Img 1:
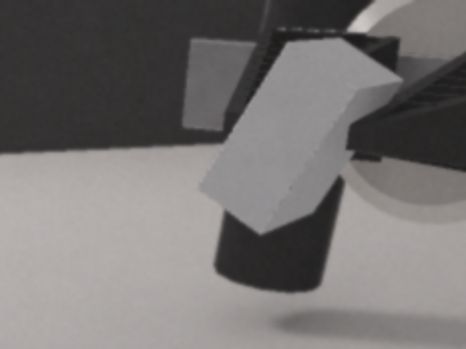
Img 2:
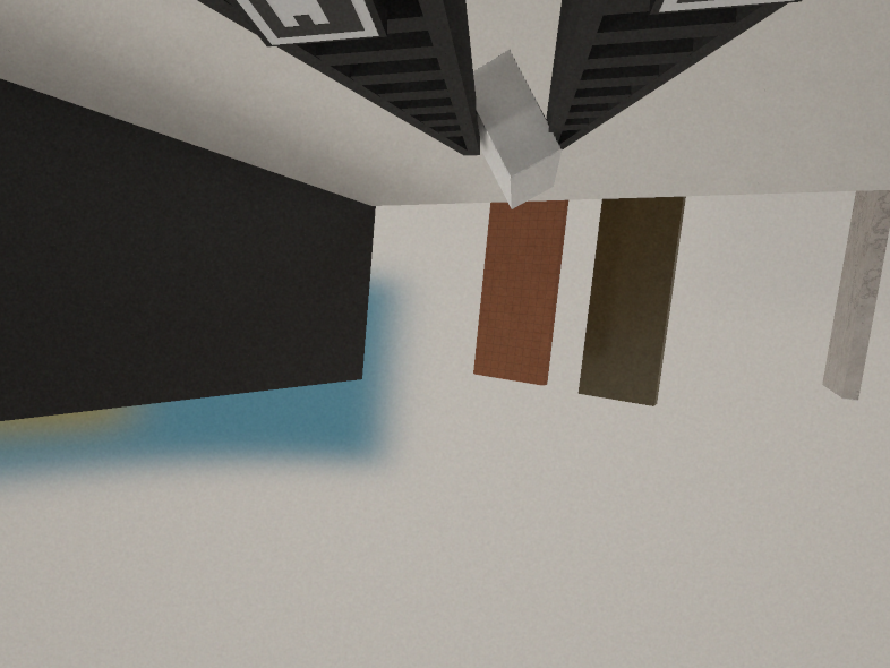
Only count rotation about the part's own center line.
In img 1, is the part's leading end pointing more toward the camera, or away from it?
Toward
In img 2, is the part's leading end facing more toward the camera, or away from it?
Away
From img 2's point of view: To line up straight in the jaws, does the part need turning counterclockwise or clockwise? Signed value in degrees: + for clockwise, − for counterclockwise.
27
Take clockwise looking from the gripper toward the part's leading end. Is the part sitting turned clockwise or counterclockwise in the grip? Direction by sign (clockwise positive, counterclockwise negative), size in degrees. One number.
-27
